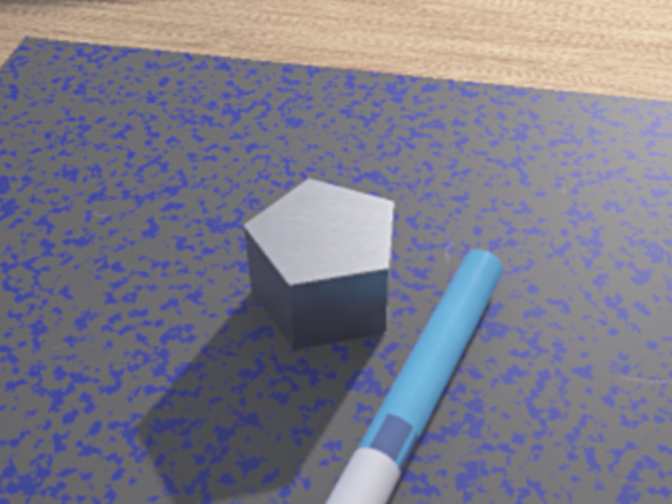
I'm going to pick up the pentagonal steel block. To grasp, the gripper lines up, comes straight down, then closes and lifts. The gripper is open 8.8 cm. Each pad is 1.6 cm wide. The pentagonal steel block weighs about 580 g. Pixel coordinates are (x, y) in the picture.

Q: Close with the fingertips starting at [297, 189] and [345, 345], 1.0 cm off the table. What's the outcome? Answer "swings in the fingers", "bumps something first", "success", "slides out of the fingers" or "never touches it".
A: success
